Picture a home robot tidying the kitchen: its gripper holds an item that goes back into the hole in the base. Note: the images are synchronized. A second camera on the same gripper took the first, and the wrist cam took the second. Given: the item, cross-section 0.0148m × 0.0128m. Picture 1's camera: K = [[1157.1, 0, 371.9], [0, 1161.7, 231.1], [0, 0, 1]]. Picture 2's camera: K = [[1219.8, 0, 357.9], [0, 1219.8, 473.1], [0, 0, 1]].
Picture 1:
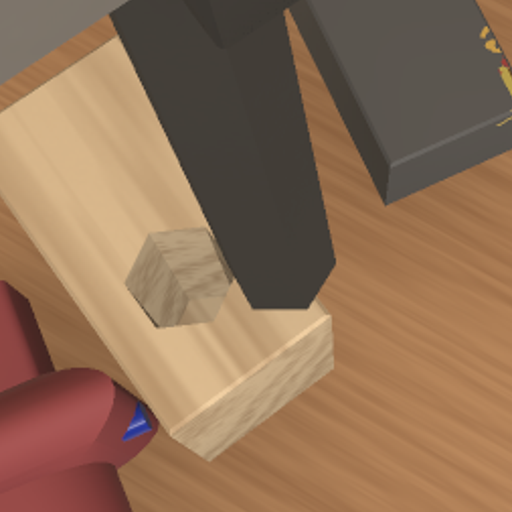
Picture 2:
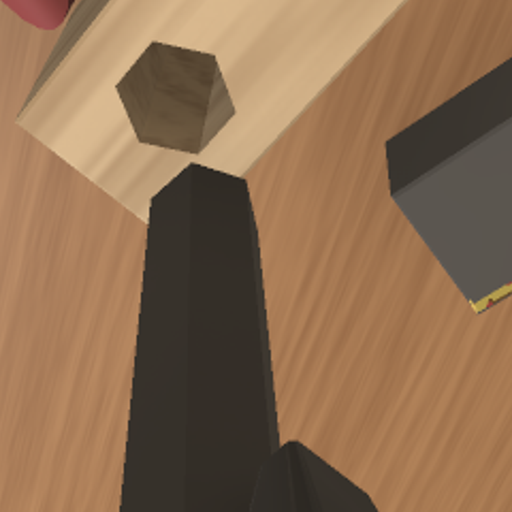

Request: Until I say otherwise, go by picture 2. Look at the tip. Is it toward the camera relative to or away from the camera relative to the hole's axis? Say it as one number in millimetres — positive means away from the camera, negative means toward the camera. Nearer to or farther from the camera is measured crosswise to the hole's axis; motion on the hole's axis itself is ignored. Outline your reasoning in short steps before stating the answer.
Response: Picture 2: tip at [205, 214], hole at [176, 99]
Picture 1: tip at [282, 264], hole at [181, 276]
Let g be the gap along the axis, d the offset away from picture 2's camera, and s the offset to the right in picture 2
s ≈ 6.7 mm
In picture 2 it looks 13.0 mm out along the axis: 0.36 g + 0.93 d - 0.05 s = 13.0
In picture 1 it looks -5.4 mm out along the axis: 0.26 g - 0.81 d + 0.52 s = -5.4
Solving: g = 4.8 mm, d = 12.5 mm
So: 12.5

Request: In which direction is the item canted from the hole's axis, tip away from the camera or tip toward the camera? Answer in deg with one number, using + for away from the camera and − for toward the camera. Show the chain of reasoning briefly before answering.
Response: If it were straight, the item would be seen about 26° from end-on
It's seen about 21° from end-on
Its tail end leans 26 - 21 = 5° toward the camera, so its tip points away from the camera
So: 5

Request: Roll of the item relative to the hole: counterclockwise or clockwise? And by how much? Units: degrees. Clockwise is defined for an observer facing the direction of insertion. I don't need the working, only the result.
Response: Clockwise, 8°

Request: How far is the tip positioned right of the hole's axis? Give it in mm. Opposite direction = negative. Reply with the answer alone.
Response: 6.7

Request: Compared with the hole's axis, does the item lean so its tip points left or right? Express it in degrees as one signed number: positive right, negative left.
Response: -3

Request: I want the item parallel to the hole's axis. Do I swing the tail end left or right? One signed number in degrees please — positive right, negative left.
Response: -3

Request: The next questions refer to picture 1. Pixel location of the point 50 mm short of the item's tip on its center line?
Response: [222, 89]

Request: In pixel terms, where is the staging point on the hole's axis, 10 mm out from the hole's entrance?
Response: [170, 259]

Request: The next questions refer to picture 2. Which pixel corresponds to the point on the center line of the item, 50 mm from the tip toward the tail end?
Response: [206, 396]

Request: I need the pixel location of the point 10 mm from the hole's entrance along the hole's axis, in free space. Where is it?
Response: [168, 129]

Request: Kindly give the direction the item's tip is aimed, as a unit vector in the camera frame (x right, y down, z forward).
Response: [-0.11, -0.54, 0.84]

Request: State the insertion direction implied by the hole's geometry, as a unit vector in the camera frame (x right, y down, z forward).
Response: [-0.02, -0.61, 0.79]

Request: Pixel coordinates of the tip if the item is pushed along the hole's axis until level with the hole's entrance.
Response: [207, 199]

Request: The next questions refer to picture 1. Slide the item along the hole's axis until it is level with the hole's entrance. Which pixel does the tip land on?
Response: [283, 272]

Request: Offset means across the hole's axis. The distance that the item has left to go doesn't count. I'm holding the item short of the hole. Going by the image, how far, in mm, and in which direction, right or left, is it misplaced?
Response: 14.2 mm, right

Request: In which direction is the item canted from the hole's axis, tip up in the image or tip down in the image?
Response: Down

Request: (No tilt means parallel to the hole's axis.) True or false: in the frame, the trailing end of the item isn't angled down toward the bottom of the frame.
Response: True
